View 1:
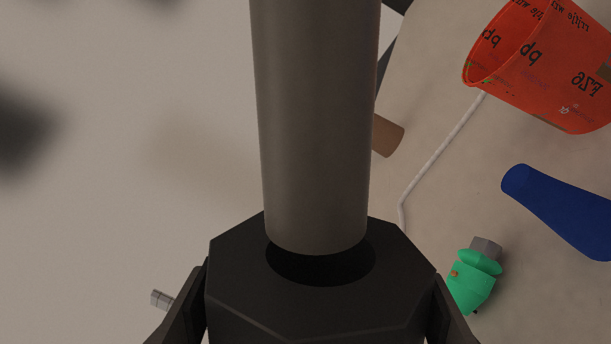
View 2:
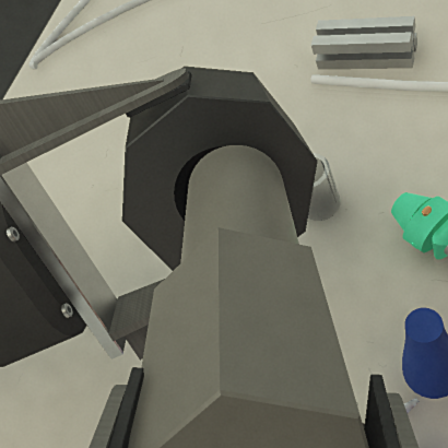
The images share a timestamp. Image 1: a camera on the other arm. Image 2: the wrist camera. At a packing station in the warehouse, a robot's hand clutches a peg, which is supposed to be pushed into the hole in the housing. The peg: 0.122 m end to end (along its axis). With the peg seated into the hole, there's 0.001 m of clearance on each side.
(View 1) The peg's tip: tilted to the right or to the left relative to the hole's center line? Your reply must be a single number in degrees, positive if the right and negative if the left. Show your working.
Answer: Tip at (315,223)
50 mm back along its center line: (315,52)
If it were straight, that would be at (321,51)
The difference has a component of 5.7 px to the left
At about 3.96 px/mm, that's 5.7 / 3.96 = 1.4 mm
Its rear end leans asin(1.4 / 50) = 2° that way, so its tip points to the right
Answer: 2
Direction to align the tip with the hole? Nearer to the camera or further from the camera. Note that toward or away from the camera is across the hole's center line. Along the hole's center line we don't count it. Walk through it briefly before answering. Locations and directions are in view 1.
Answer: View 1: tip at (315,223), hole at (320,251)
View 2: tip at (236,190), hole at (223,193)
Let g be the gap along the axis, d the offset away from view 1's camera, and s the offset to the right in view 1
s ≈ -1.7 mm
In view 1 it looks 8.1 mm out along the axis: 0.84 g + 0.54 d + 0.01 s = 8.1
In view 2 it looks 4.2 mm across the axis (right is positive): 0.97 d + 0.24 s = 4.2
Solving: g = 6.6 mm, d = 4.8 mm
Answer: nearer
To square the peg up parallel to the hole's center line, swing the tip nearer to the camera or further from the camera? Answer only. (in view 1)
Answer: nearer
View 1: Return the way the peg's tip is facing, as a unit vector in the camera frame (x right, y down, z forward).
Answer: [0.01, 0.91, 0.41]
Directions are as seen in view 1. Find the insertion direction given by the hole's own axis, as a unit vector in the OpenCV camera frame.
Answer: [-0.02, 0.94, 0.35]
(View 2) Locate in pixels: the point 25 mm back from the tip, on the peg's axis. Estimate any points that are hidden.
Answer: (238,223)
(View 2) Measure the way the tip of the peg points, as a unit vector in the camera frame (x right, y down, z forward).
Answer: [-0.04, -0.42, 0.91]
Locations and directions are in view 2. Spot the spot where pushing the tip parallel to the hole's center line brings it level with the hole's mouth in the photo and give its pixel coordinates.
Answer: (234,183)
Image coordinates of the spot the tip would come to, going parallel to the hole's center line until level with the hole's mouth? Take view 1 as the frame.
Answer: (315,242)
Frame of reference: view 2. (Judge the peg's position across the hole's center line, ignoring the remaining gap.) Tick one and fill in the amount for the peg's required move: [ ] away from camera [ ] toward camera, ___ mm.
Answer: Away from camera, 2.7 mm
